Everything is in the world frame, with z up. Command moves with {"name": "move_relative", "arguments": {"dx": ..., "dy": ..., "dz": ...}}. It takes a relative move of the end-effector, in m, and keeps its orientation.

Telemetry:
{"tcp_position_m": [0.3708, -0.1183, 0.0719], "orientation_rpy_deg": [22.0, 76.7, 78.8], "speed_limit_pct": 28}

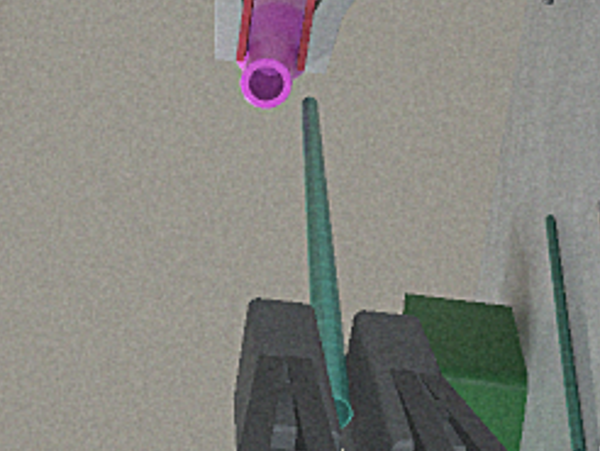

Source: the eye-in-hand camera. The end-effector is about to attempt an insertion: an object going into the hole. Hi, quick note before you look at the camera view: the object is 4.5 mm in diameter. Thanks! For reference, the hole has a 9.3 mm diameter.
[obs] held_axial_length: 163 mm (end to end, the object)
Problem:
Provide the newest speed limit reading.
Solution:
28%
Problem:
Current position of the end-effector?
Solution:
[0.3708, -0.1183, 0.0719]
